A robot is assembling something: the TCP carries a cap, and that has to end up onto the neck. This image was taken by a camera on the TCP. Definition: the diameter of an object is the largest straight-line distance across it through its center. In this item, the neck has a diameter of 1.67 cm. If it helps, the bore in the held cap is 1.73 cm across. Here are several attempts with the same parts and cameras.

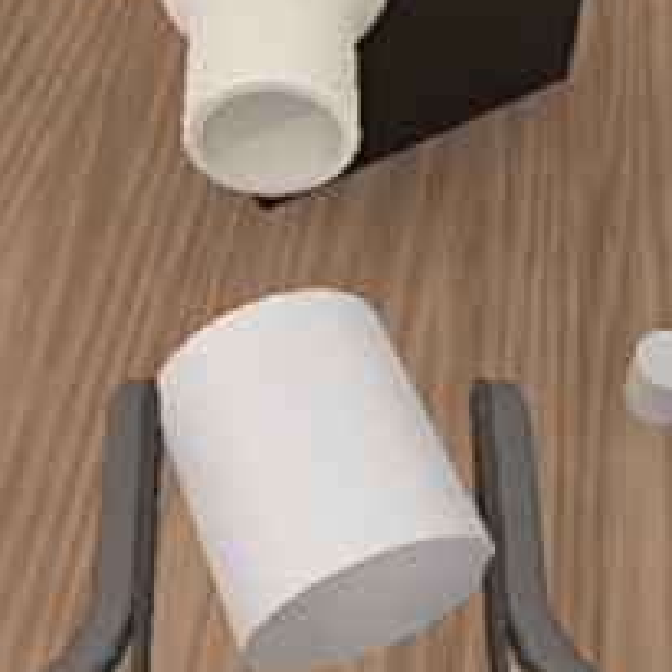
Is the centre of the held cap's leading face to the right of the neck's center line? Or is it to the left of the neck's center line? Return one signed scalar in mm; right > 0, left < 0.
0
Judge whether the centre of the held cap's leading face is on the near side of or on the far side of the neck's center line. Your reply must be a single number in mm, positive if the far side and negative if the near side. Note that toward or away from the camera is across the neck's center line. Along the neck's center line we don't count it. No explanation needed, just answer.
2
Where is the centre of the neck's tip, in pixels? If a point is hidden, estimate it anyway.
x=270, y=140

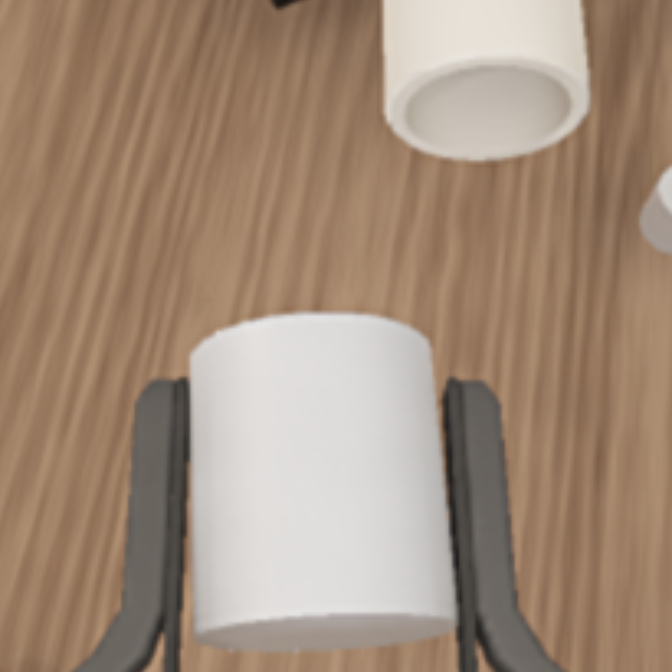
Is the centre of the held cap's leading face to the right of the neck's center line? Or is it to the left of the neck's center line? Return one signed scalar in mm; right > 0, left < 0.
-15
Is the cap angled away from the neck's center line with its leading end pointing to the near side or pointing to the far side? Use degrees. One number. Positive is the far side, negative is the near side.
-1
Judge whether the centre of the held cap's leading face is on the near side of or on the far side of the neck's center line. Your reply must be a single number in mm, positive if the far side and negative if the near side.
9
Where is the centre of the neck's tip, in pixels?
x=487, y=111

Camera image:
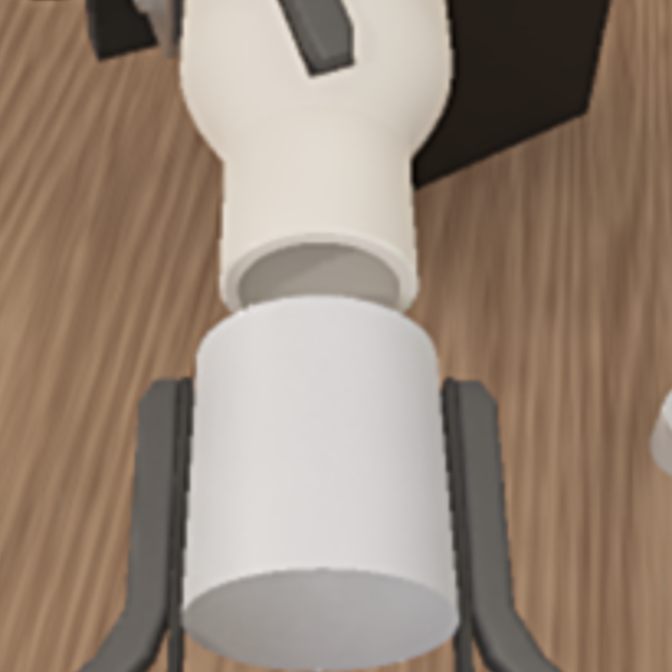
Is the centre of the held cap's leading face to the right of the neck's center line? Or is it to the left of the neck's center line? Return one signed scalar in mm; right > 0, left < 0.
0
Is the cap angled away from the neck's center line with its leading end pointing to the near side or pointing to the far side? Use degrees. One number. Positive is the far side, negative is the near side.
0
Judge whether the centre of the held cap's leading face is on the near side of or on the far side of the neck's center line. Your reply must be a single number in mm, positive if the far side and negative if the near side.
4
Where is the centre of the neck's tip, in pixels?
x=318, y=291

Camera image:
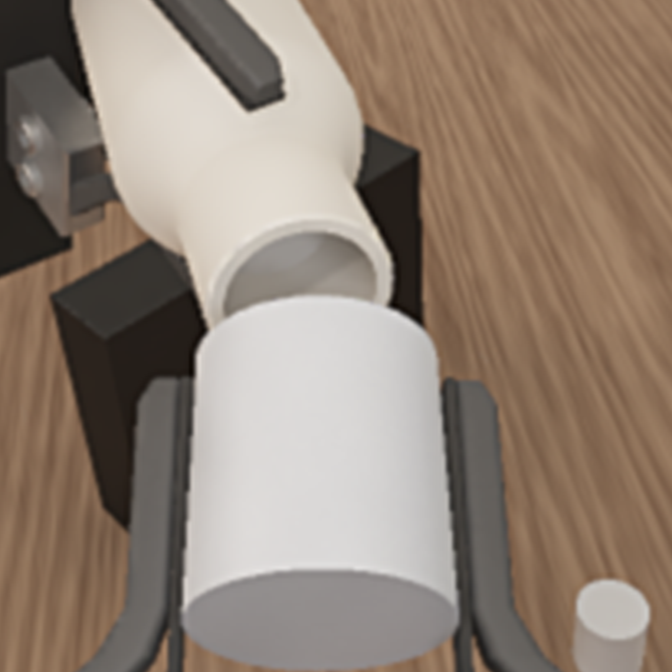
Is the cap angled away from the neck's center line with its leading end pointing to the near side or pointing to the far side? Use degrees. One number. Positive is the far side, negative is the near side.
-13
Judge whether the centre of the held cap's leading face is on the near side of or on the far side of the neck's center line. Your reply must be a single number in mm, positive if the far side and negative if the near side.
3
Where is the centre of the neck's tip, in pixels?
x=301, y=297

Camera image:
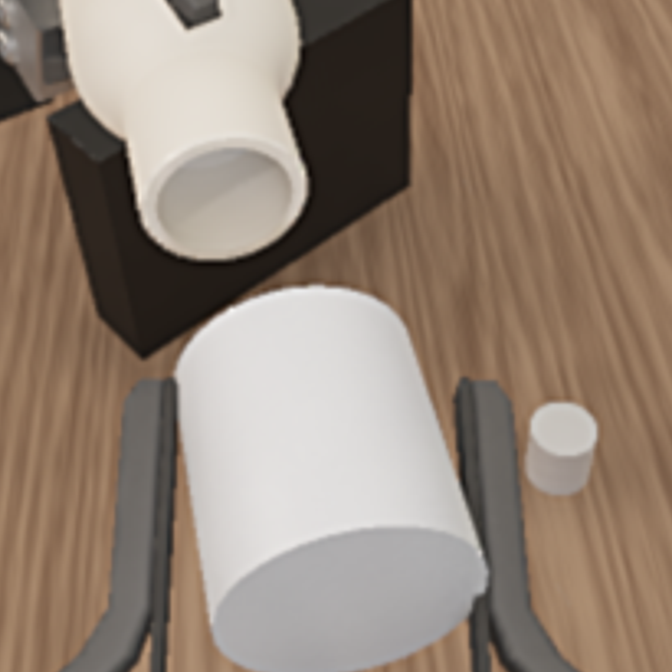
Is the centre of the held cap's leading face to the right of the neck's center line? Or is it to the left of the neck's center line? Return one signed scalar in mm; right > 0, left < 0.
2
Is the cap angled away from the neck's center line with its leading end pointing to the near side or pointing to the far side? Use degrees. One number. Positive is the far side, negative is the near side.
0
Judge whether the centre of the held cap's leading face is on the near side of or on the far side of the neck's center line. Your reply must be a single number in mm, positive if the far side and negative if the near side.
-2
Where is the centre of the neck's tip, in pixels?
x=225, y=201

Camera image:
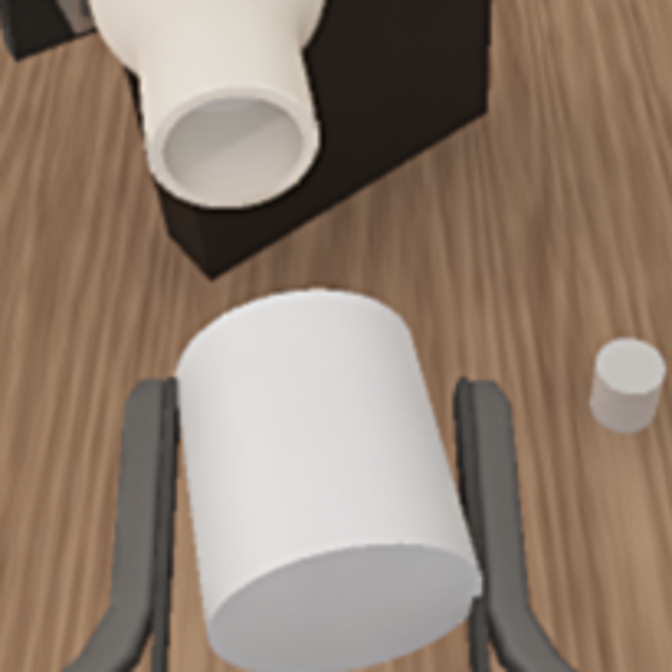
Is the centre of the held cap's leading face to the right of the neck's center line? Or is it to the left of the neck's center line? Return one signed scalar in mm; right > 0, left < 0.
2
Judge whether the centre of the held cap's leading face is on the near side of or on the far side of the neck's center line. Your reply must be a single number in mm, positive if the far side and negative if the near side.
2
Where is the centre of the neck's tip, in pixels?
x=233, y=149

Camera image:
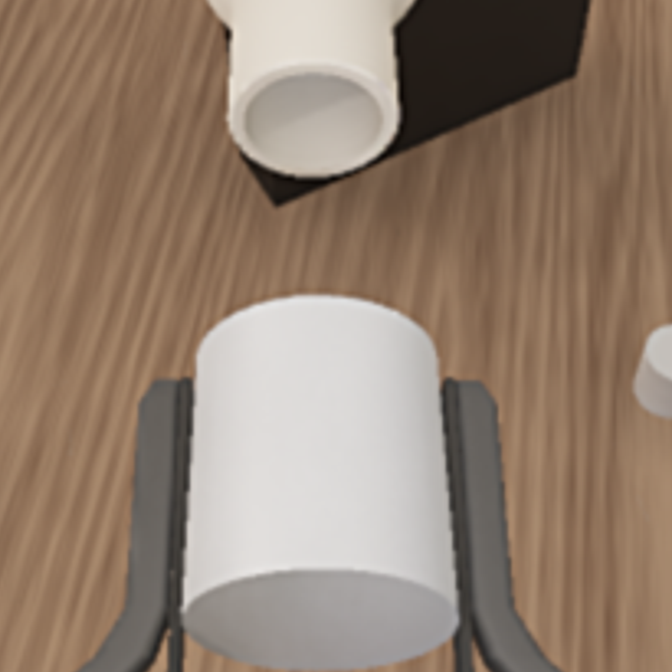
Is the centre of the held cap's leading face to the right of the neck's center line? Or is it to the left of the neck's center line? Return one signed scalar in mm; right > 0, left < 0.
0
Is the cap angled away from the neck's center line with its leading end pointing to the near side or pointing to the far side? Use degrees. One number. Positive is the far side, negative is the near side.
0
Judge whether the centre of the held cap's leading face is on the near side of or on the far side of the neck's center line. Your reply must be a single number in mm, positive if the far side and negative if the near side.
0
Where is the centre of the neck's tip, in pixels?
x=313, y=122

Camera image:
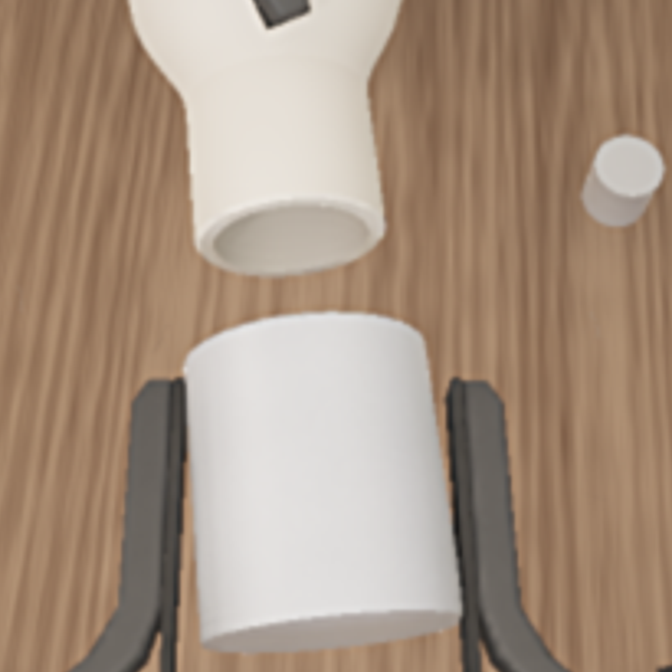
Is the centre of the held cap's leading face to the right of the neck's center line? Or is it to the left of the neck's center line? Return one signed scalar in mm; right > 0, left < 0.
0
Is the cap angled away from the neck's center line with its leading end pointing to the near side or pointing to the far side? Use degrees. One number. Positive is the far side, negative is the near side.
0
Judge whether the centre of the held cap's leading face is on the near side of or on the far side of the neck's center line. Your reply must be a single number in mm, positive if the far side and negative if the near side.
0
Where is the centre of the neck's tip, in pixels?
x=291, y=240
